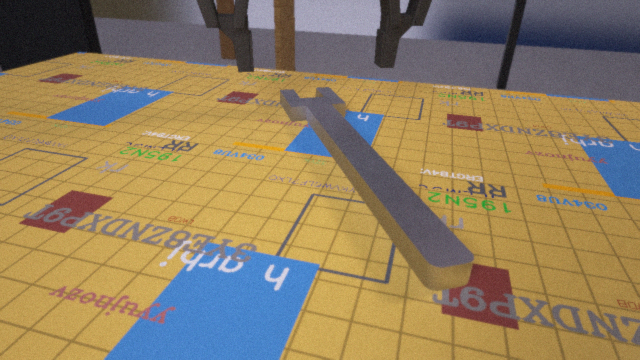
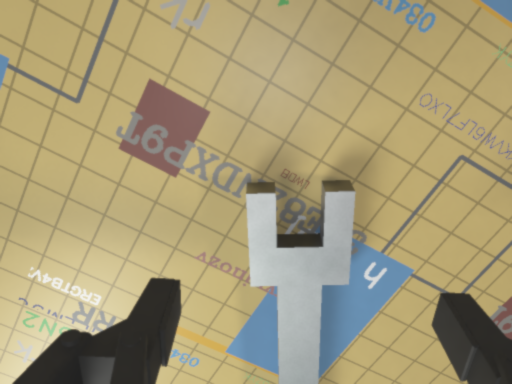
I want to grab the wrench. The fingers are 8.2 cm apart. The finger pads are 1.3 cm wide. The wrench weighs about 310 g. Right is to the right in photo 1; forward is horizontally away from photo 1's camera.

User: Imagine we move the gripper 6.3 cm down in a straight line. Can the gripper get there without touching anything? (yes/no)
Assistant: no
